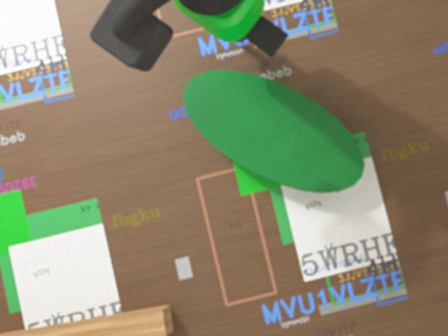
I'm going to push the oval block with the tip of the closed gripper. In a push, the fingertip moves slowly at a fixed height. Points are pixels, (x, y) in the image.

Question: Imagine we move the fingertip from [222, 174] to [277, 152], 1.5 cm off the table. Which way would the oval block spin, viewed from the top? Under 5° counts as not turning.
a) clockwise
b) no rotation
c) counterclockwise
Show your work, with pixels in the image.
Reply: In the image, it goes mostly right.
The center of mass is at [274, 132].
The push's line passes below the center of mass.
Pushing right, below the center of mass, turns it counterclockwise.
Answer: c
